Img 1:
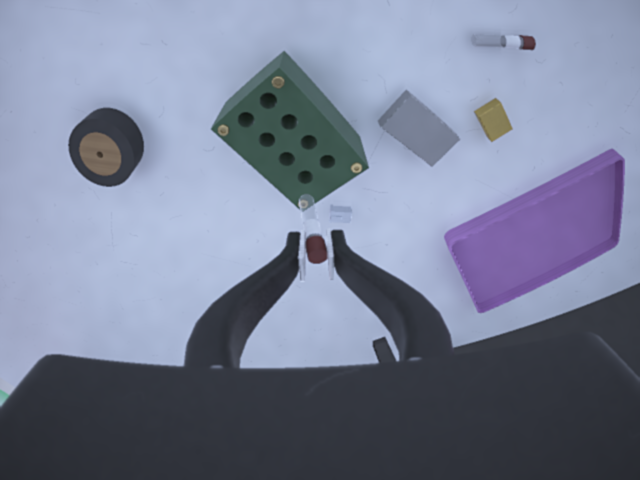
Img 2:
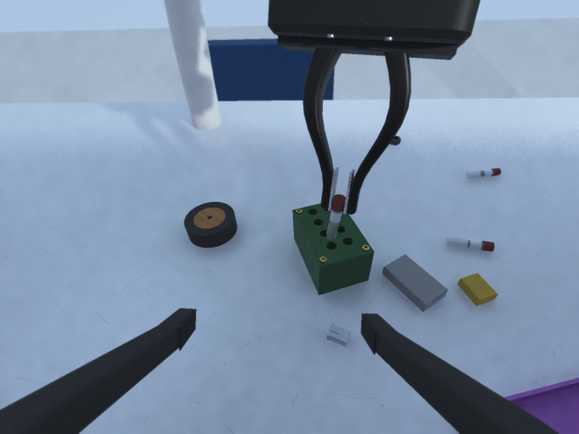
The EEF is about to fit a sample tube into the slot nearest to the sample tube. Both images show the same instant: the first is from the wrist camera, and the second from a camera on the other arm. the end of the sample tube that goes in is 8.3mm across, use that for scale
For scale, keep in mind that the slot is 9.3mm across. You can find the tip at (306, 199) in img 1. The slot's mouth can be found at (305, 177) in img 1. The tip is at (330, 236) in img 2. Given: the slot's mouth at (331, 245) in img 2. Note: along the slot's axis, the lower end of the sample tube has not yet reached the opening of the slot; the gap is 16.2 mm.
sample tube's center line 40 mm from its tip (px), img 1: (316, 250)
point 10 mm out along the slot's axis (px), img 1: (305, 186)
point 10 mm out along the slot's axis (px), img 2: (331, 237)
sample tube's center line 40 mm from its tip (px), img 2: (338, 202)
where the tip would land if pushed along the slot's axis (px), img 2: (330, 249)
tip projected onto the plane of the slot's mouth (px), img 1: (305, 183)
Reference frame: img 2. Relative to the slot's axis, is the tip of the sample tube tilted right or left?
left
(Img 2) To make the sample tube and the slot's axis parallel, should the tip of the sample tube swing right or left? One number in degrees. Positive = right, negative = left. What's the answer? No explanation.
7
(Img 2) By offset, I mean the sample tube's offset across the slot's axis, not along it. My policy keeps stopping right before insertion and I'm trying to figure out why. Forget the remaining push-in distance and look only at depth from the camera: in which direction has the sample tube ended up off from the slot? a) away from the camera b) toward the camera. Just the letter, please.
b
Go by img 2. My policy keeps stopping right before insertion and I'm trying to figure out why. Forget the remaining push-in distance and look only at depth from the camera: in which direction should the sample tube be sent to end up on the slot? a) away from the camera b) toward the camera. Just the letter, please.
a
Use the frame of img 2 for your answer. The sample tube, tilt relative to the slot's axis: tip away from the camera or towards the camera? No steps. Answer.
away
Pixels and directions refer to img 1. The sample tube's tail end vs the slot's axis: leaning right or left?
right
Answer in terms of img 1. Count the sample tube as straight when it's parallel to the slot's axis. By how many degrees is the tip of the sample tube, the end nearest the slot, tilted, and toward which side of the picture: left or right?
7° to the left
